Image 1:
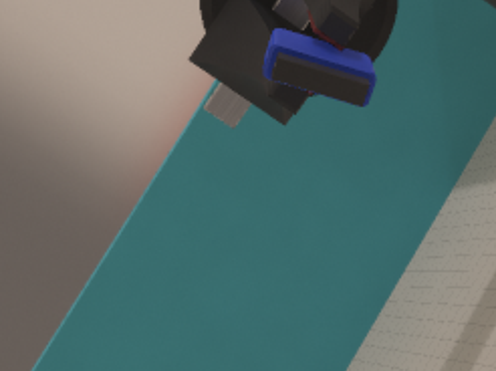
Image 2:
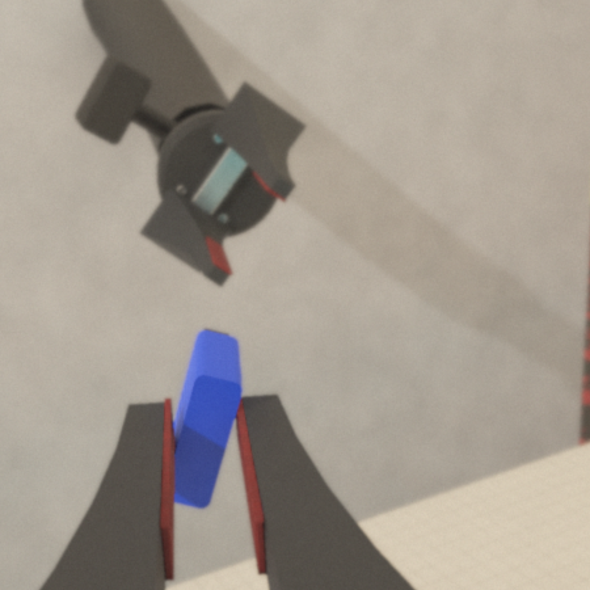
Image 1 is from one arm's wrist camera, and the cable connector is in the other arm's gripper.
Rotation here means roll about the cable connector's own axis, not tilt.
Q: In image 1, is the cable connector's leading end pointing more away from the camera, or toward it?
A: toward
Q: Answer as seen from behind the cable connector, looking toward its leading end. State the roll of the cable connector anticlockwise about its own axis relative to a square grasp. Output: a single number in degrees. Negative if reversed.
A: -18
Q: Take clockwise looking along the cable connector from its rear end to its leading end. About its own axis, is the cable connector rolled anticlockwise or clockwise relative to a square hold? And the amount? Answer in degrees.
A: 18° clockwise
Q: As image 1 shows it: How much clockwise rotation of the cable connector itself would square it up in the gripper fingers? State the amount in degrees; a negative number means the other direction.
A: 18
